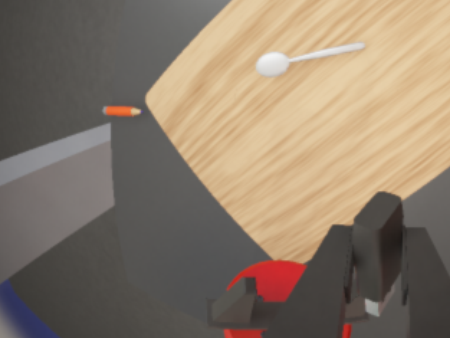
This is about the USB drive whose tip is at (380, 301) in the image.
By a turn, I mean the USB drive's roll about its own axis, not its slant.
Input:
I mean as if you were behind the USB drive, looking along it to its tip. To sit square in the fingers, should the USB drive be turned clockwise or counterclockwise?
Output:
Counterclockwise

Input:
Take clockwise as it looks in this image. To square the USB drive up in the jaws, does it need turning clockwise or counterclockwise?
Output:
Counterclockwise
